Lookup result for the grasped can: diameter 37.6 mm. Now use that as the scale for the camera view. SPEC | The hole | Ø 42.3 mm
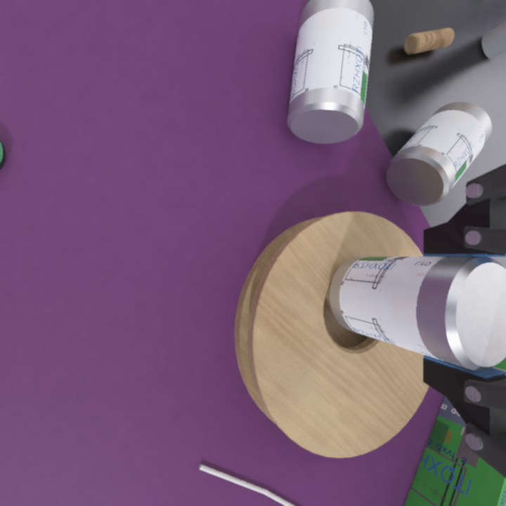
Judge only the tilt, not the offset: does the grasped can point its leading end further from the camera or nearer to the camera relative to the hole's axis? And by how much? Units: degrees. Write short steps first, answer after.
If it were straight, the grasped can would be seen about 44° from end-on
It's seen about 42° from end-on
Its tail end leans 44 - 42 = 2° nearer to the camera, so its leading end points further from the camera
Final answer: 2° further

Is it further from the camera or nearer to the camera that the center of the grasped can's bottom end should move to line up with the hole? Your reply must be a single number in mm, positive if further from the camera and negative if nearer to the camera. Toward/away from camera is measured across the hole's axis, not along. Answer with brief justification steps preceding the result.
Leading end at (357, 293), hole at (358, 309)
Gap along the axis ≈ 1.7 mm
Pushed straight in, it lands at (355, 293)
Its miss has a component of 5.3 px nearer to the camera
Scale that way ≈ 1.5 px/mm
Offset = 5.3 / 1.5 = 3.5 mm
Final answer: 3.5
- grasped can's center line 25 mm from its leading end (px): (398, 300)
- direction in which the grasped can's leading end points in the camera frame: [-0.39, 0.01, 0.92]
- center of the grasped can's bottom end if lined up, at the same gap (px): (361, 309)
